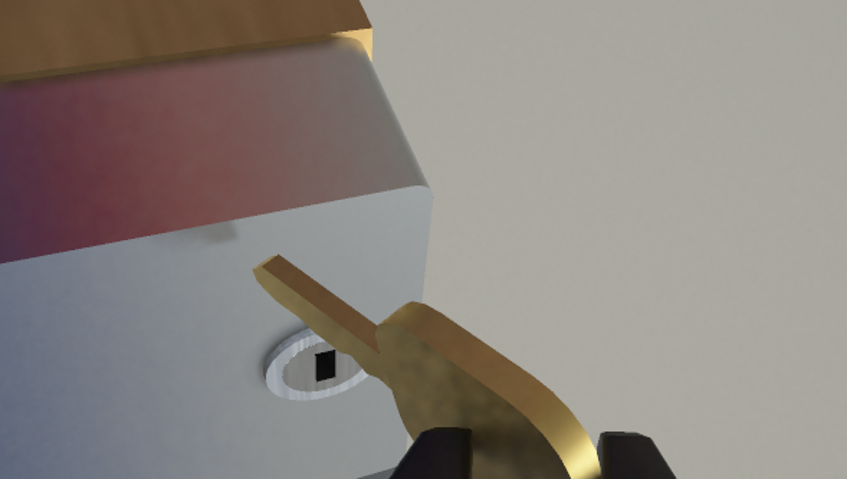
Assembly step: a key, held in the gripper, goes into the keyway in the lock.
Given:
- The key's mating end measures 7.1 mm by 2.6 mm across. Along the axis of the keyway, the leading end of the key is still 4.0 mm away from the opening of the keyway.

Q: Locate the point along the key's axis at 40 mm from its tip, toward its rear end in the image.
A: [498, 444]
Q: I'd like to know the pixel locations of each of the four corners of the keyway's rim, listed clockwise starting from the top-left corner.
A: [315, 353], [335, 348], [335, 376], [315, 381]
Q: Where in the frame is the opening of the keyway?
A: [325, 365]
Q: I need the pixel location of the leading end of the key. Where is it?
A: [263, 269]
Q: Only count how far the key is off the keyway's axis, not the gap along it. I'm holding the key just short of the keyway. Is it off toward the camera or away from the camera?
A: It's off toward the camera.
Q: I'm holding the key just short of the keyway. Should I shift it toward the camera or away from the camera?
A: I should shift it away from the camera.
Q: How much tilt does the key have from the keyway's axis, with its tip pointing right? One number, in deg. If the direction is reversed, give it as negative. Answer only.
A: -25
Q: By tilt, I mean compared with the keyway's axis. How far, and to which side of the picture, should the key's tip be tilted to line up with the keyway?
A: 25° to the right
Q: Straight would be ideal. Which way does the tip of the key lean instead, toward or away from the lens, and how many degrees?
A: Away from the lens, 10°
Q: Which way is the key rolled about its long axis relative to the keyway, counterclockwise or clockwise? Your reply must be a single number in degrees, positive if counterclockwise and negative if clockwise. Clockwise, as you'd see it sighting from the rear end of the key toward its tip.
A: 9
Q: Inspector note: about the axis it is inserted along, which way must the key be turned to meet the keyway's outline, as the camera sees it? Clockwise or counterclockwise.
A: clockwise
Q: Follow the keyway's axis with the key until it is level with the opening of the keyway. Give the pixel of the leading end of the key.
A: [254, 245]
